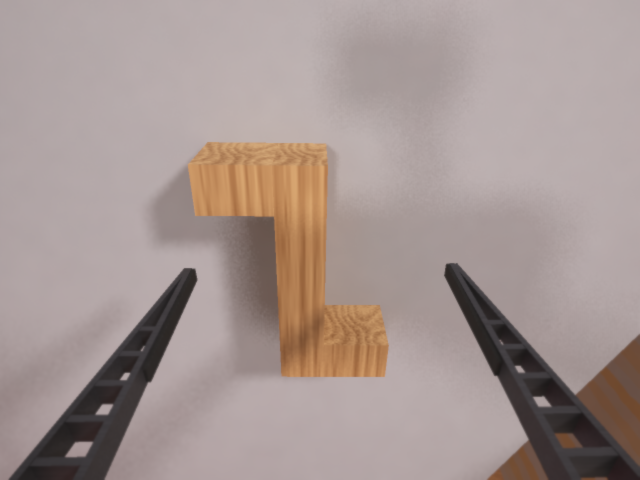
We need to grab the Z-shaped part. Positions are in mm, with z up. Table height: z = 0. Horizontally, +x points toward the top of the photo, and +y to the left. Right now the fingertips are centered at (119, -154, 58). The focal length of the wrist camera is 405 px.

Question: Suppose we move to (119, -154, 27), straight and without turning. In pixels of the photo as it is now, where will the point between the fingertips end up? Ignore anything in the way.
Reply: (319, 228)

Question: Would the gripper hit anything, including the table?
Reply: No

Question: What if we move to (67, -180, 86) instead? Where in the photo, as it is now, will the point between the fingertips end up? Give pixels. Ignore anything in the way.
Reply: (401, 450)
